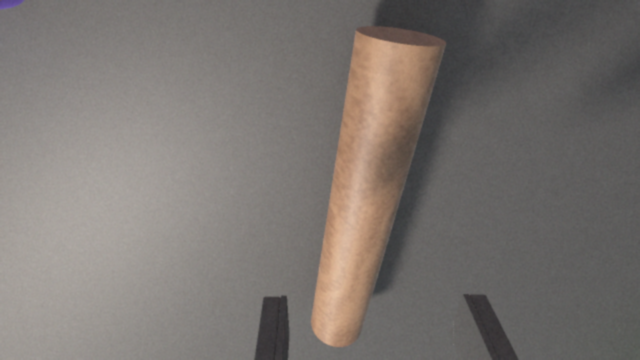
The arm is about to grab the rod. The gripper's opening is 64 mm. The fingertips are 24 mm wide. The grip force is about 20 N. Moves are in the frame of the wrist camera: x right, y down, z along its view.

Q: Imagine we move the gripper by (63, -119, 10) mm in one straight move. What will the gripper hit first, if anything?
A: The rod

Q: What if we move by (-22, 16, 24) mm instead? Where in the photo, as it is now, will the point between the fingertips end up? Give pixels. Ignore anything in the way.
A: (316, 327)

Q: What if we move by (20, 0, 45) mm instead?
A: (397, 279)
